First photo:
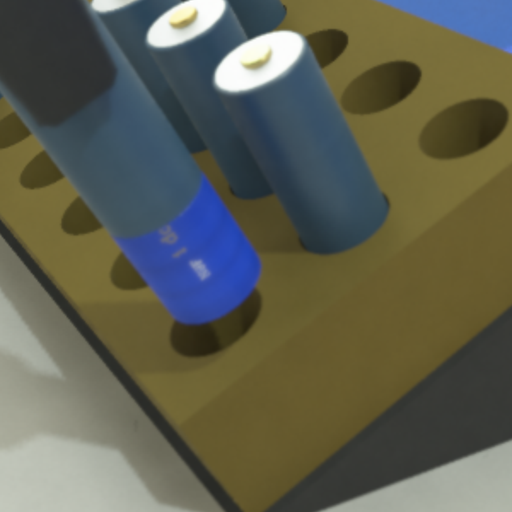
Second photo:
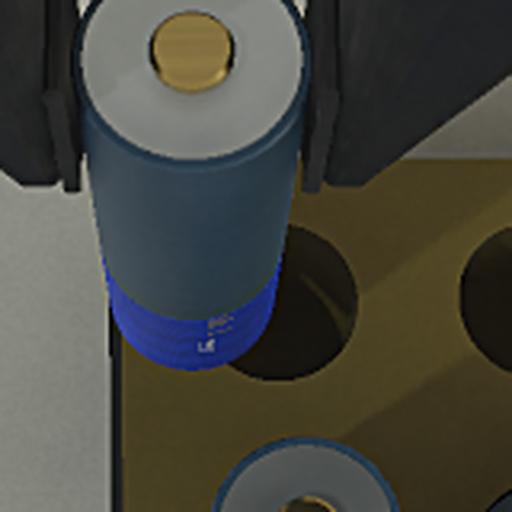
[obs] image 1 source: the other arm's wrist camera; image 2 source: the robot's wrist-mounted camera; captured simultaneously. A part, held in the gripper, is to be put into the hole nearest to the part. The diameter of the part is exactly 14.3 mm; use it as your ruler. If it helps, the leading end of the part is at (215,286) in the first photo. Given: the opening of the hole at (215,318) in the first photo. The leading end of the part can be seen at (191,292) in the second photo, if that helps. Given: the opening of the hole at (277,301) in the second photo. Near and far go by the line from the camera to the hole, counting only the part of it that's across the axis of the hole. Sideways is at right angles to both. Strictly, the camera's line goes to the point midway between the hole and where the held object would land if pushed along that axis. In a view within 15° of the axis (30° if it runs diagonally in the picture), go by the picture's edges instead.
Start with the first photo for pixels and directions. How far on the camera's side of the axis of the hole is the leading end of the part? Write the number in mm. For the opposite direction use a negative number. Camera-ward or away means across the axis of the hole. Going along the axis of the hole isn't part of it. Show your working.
The first photo: tip at (215,286), hole at (215,318)
The second photo: tip at (191,292), hole at (277,301)
Let g be the gap along the axis, d the offset away from the first photo's camera, and s the offset to the right in the first photo
s ≈ 2.6 mm
In the first photo it looks 3.7 mm out along the axis: 0.81 g + 0.58 d - 0.01 s = 3.7
In the second photo it looks -7.4 mm across the axis (right is positive): 0.99 d + 0.1 s = -7.4
Solving: g = 10.1 mm, d = -7.7 mm
Answer: 7.7
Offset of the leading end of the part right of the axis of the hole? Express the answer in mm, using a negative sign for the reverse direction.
2.6
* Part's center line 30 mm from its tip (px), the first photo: (98,122)
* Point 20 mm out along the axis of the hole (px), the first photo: (150,221)
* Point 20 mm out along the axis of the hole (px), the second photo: (289,243)
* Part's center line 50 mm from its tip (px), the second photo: (191,56)
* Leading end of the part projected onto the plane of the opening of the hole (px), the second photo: (191,318)
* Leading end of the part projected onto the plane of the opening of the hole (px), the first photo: (247,335)
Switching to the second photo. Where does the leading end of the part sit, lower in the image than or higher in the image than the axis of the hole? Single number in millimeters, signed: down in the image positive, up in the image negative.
1.6
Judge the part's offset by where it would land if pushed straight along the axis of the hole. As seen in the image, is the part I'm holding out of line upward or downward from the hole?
downward
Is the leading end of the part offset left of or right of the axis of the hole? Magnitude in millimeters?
Left, 7.9 mm
